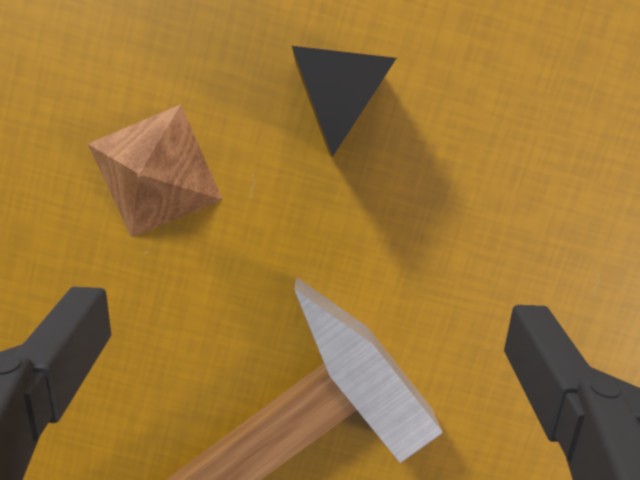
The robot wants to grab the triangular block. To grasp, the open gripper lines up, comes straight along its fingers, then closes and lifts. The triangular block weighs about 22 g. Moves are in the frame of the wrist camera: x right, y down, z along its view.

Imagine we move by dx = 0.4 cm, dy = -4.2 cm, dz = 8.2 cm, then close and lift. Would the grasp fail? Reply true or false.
true
